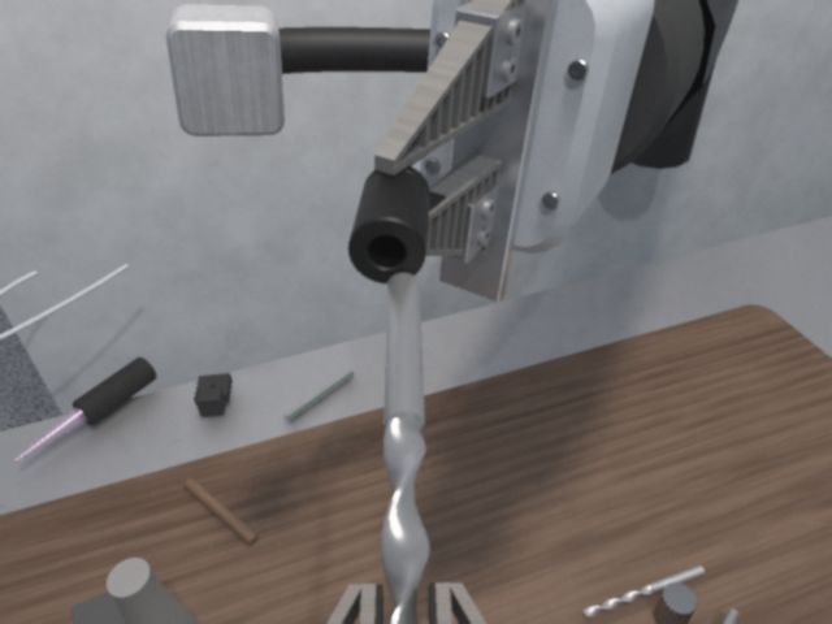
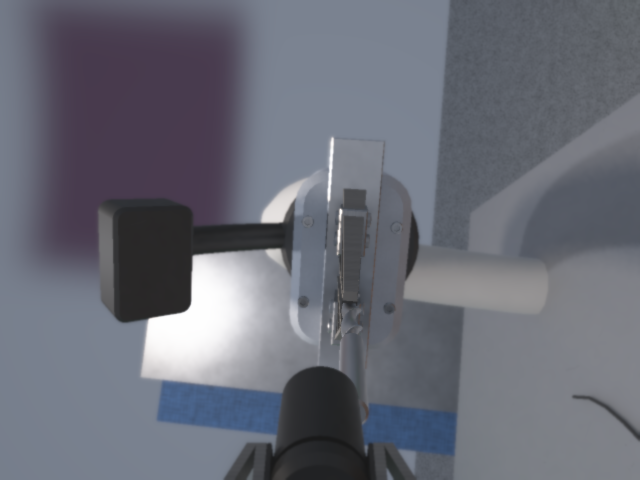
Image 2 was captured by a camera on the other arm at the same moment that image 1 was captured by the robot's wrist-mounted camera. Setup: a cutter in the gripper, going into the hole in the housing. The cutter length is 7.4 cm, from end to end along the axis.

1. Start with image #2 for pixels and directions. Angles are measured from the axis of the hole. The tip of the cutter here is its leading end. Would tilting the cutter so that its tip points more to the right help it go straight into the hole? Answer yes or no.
yes
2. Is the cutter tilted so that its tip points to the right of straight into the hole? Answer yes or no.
no
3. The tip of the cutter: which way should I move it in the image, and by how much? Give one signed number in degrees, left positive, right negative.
-3°
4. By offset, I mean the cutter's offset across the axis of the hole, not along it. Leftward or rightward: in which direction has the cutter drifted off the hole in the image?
Rightward
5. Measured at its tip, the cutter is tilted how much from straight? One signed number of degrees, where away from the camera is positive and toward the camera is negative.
-5°
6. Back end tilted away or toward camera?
away
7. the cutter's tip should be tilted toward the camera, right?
no
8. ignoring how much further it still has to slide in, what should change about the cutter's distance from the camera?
make it closer
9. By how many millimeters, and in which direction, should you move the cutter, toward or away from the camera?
4 mm toward the camera
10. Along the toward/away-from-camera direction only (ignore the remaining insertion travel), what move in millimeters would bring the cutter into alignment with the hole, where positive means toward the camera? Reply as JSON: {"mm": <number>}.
{"mm": 4}
